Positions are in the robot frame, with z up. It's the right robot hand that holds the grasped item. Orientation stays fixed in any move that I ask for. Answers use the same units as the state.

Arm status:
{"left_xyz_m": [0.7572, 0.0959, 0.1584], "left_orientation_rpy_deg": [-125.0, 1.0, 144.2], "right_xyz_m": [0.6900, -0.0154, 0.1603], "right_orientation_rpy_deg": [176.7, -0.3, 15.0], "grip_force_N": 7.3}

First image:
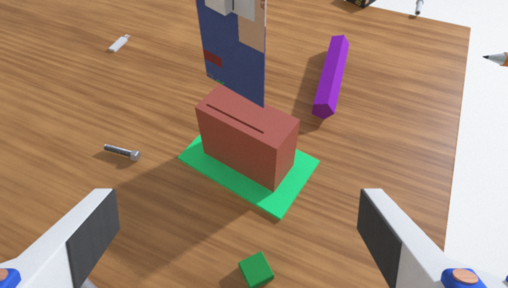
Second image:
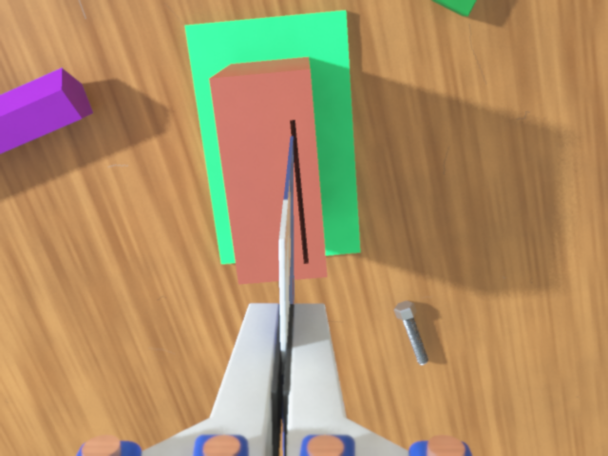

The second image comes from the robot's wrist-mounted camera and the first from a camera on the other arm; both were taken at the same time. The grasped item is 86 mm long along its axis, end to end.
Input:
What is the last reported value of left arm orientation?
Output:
[-125.0, 1.0, 144.2]
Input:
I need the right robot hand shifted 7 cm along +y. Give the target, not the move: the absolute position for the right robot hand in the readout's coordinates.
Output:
[0.6900, 0.0546, 0.1603]
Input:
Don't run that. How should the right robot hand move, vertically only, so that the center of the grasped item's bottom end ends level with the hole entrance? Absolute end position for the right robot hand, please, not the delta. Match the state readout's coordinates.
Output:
[0.6900, -0.0154, 0.1331]
